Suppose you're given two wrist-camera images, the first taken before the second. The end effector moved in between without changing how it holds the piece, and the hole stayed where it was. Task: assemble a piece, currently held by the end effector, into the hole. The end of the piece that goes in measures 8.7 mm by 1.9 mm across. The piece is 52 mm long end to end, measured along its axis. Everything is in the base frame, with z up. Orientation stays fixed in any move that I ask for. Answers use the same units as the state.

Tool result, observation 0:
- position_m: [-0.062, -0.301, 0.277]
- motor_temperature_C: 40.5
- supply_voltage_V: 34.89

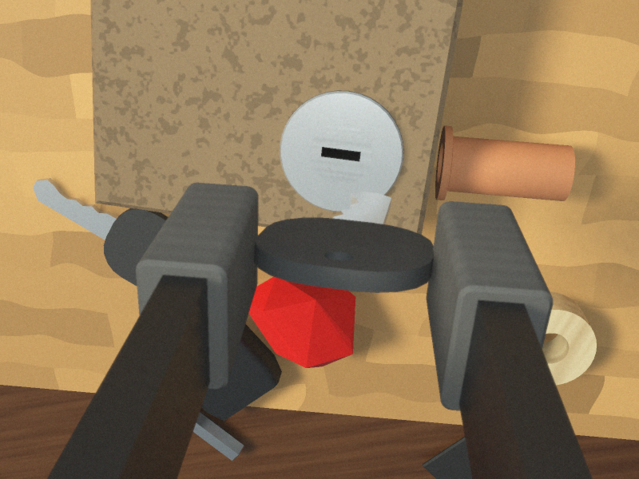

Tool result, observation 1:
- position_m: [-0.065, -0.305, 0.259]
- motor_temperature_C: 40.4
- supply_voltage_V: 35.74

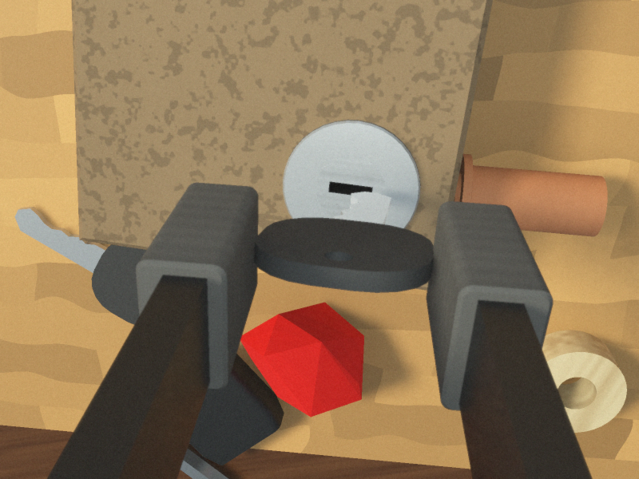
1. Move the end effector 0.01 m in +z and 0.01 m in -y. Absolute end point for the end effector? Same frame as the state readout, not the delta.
[-0.065, -0.315, 0.269]
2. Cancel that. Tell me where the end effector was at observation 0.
[-0.062, -0.301, 0.277]
